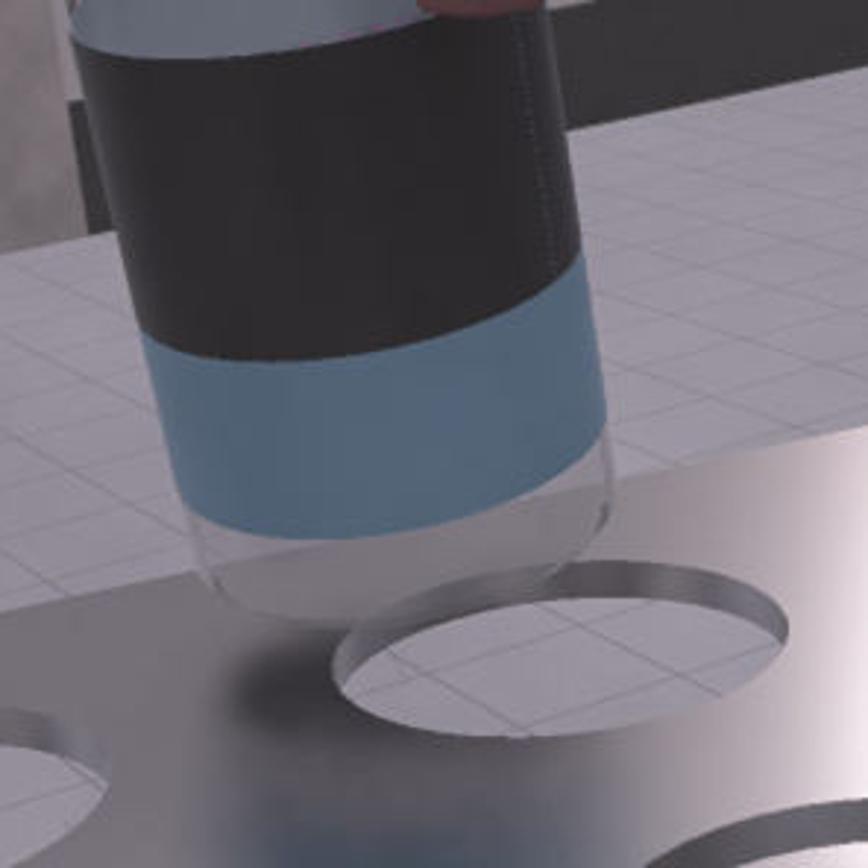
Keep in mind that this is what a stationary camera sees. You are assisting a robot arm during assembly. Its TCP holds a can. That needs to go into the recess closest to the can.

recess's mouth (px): (560,642)
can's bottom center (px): (409,534)
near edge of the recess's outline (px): (575,733)
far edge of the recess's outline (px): (546,564)
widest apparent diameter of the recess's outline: 457 px
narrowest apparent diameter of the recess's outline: 170 px
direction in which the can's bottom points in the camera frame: [0.14, 0.86, 0.49]
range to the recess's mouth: 26.5 cm
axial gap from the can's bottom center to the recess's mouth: 7.0 mm
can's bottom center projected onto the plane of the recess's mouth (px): (417,600)
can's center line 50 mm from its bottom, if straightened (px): (348,22)
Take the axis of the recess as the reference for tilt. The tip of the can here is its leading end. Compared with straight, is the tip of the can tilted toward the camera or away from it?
The tip is tilted 6° away from the camera.
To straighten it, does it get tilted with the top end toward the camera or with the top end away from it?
Top away
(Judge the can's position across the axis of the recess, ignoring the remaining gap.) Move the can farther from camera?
No
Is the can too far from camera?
Yes
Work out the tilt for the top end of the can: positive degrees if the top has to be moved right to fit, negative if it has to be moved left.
+4°
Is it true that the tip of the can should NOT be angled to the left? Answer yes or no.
no
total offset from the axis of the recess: 20.4 mm
